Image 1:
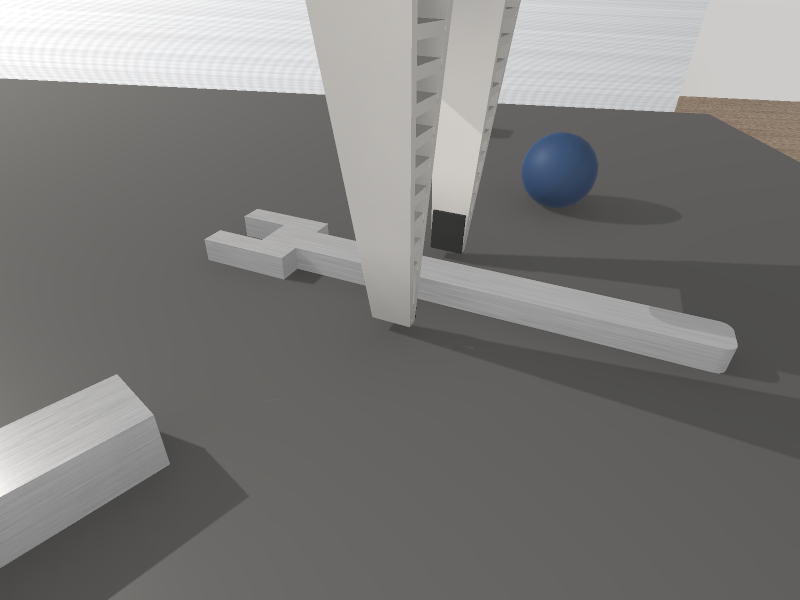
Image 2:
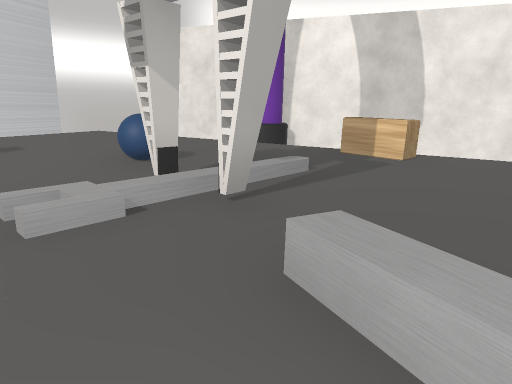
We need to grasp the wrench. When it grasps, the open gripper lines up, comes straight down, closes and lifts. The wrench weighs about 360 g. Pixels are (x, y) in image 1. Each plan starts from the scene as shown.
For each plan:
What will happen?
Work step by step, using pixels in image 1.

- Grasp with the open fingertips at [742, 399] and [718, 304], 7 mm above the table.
Way in: clear.
The fingers overlap it by 4 mm from their tips.
Width at the pads: 17 mm
Once gripped, the pads press on it head-on.
Weight: about 360 g
Center of mass: [420, 276], 114 mm horizontally from the middle of where it's gripped
That's more twist than the pads can resist.
Answer: It swings in the fingers, since they grip too far from its center of mass.

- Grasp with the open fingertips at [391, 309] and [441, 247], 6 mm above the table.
Way in: clear.
The fingers overlap it by 4 mm from their tips.
Width at the pads: 17 mm
Once gripped, the pads press on it head-on.
Weight: about 360 g
Center of mass: [420, 276], 1 mm horizontally from the middle of where it's gripped
The pads can hold that.
Answer: It's held firmly, and lifts cleanly.

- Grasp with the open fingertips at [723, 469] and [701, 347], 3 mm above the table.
Way in: a finger hits the wrench at [731, 337].
Answer: A finger hits the wrench on the way in.

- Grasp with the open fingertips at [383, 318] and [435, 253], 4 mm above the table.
Way in: clear.
The fingers overlap it by 6 mm from their tips.
Width at the pads: 18 mm
Once gripped, the pads press on it head-on.
Weight: about 360 g
Center of mass: [420, 276], 2 mm horizontally from the middle of where it's gripped
The pads can hold that.
Answer: It's held firmly, and lifts cleanly.

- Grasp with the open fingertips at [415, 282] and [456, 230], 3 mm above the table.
Way in: a finger hits the wrench at [399, 263].
Answer: A finger hits the wrench on the way in.
